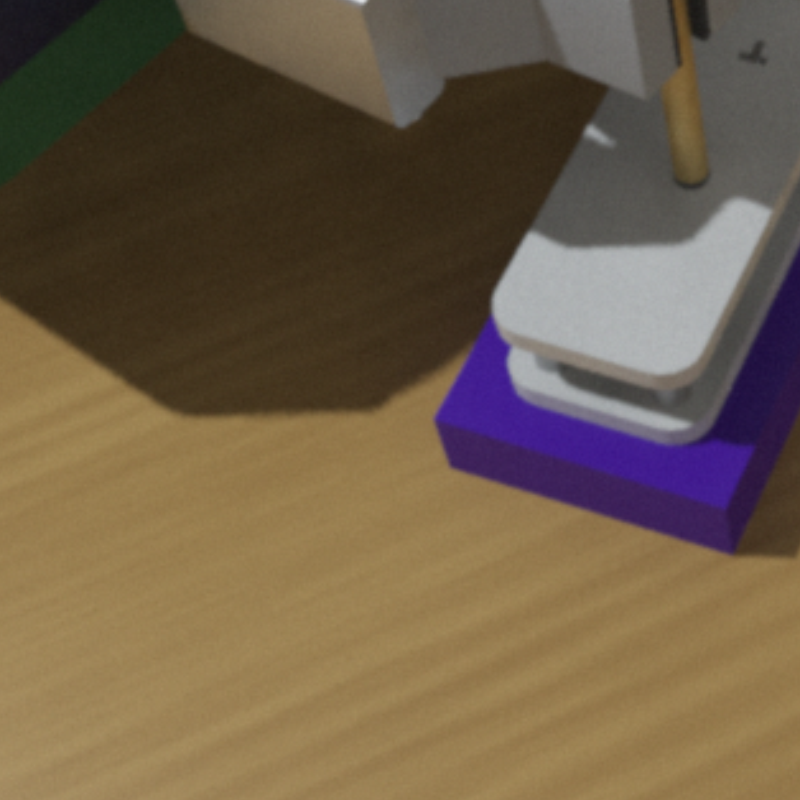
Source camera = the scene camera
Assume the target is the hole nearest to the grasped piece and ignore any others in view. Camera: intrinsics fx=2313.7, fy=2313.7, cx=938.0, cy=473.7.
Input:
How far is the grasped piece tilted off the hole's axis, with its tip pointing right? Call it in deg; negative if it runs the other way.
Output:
0
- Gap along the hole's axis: 1 mm
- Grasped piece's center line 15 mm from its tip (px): (679, 86)
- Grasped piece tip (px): (691, 169)
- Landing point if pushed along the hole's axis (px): (692, 175)
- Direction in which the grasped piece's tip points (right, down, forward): [0.00, 0.53, 0.85]
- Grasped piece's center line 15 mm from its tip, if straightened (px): (679, 87)
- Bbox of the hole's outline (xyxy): [672, 160, 710, 190]
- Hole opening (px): (691, 175)
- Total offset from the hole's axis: 0 mm
